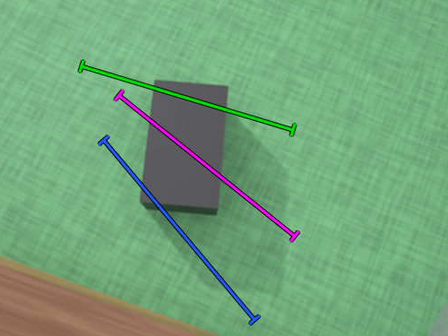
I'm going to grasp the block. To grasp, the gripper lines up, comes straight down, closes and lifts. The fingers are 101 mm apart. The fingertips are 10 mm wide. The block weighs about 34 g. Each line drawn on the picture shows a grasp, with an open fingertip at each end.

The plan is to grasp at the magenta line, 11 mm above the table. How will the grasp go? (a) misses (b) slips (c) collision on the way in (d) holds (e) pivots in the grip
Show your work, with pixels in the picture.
Open fingertips: [118, 95] and [294, 236]
Way in: clear.
The fingers overlap it by 11 mm from their tips.
Width at the pads: 41 mm
Once gripped, the pads press on it about 15° from head-on.
Weight: about 34 g
Center of mass: [186, 149], 0 mm horizontally from the middle of where it's gripped
The pads can hold that.
Answer: d
